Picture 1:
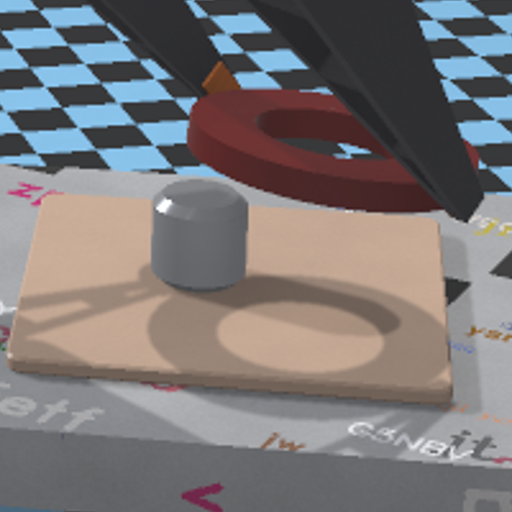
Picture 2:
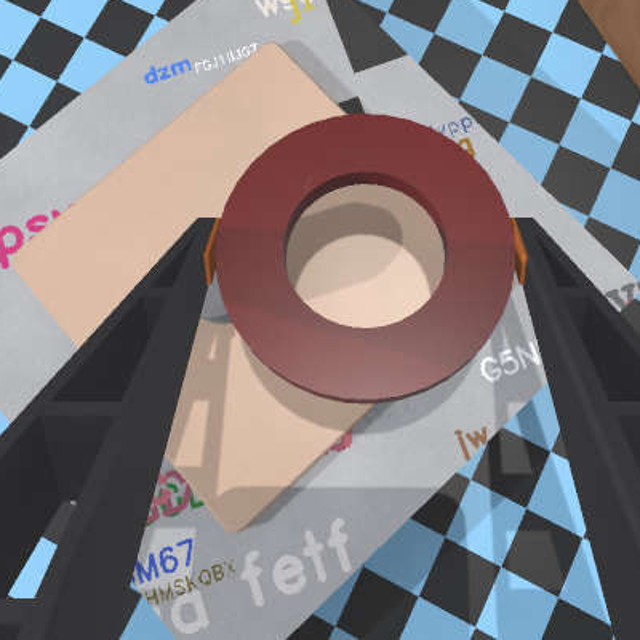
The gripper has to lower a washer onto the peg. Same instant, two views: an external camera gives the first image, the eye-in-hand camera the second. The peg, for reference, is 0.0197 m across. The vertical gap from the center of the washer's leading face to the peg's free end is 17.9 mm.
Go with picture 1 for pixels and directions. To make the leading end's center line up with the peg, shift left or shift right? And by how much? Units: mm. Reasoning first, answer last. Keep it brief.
Leading end at (328, 163), peg at (200, 193)
Gap along the axis ≈ 17.9 mm
Pushed straight on, it lands at (325, 247)
Its miss has a component of 126.3 px right
Scale that way ≈ 5.0 px/mm
Offset = 126.3 / 5.0 = 25.3 mm
Final answer: left, 25.3 mm
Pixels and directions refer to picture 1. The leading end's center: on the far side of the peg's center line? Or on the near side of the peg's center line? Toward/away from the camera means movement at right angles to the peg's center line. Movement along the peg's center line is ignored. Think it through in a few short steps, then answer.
Picture 1: leading end at (328, 163), peg at (200, 193)
Picture 2: leading end at (365, 257), peg at (208, 271)
Let g be the gap along the axis, d the offset away from picture 1's camera, and s the offset to the right in picture 1
s ≈ 25.3 mm
In picture 1 it looks 7.3 mm out along the axis: 0.93 g + 0.38 d - 0.01 s = 7.3
In picture 2 it looks -22.5 mm out along the axis: 0.27 g + 0.94 d - 0.19 s = -22.5
Solving: g = 17.9 mm, d = -24.0 mm
Final answer: near side
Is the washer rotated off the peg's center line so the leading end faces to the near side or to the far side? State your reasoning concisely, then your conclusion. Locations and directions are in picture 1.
If it were straight, the washer would be seen about 68° from end-on
It's seen about 73° from end-on
Its rear end leans 73 - 68 = 5° to the far side, so its leading end points to the near side
Final answer: near side
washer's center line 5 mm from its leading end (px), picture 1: (332, 139)
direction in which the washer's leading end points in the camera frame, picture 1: [-0.11, 0.97, 0.21]
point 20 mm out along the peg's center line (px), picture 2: (186, 254)
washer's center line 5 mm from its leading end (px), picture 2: (365, 249)
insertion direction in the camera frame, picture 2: [0.03, 0.24, 0.97]
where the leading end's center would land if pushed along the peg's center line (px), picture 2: (367, 271)
